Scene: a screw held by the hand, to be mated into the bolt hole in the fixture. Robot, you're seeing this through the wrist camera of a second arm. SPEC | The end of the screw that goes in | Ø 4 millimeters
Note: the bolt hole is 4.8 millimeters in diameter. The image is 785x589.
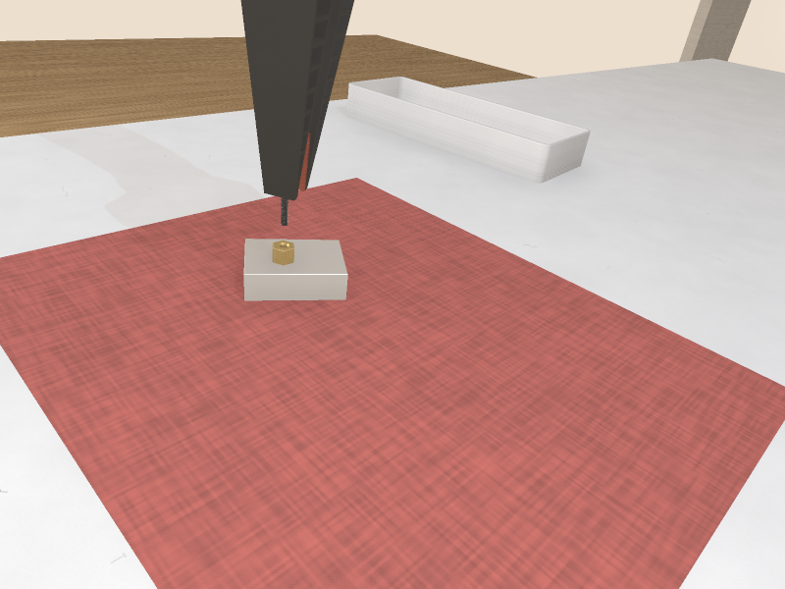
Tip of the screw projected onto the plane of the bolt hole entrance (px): [283, 245]
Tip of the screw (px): [284, 224]

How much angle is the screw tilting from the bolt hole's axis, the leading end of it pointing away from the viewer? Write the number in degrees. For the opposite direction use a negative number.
0
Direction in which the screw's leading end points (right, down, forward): [-0.11, 0.85, 0.52]
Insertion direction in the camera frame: [-0.11, 0.85, 0.52]
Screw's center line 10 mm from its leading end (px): [284, 207]
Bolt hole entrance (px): [283, 245]
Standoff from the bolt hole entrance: 12.9 mm

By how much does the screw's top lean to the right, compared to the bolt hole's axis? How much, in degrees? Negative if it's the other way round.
0
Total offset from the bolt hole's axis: 0.3 mm
